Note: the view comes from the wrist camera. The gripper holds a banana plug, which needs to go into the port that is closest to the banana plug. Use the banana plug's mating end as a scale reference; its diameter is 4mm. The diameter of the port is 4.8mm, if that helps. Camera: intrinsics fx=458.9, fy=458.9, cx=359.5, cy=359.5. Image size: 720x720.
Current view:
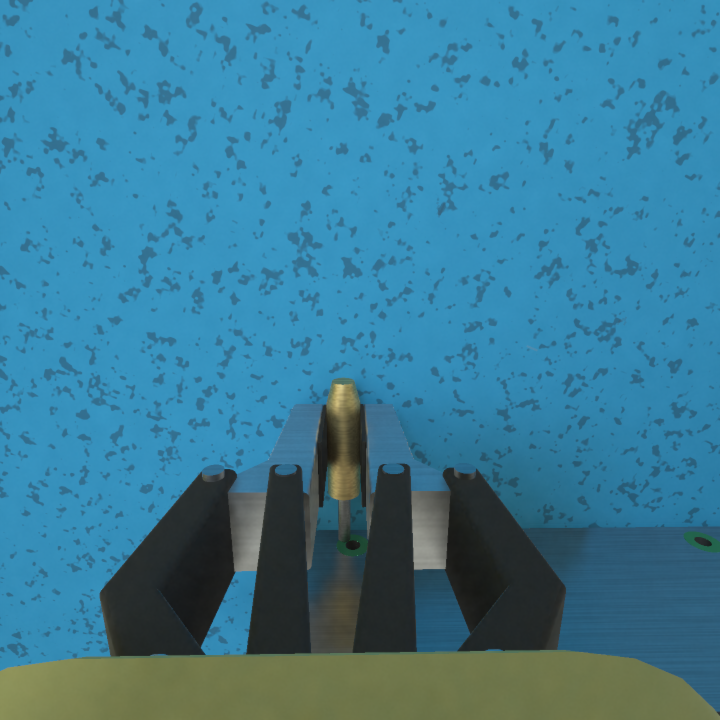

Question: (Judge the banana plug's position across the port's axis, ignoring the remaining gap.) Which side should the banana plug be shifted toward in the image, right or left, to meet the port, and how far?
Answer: Right, 2.7 mm

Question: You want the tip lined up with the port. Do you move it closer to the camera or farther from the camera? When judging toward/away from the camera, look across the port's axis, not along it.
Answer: Closer

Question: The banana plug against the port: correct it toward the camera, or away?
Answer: toward the camera

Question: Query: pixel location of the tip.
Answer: (344, 539)

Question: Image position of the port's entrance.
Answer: (352, 545)

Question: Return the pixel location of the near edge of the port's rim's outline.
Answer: (352, 550)

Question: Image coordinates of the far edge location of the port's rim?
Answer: (352, 540)

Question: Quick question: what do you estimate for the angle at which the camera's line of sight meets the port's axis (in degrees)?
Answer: 52°

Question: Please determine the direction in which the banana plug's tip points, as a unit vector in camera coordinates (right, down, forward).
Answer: [0.00, 0.96, 0.27]

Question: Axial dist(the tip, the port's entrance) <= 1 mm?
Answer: Yes

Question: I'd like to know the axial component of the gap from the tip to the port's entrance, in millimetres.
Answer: 0.1 mm

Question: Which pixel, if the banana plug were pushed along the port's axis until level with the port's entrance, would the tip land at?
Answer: (344, 539)
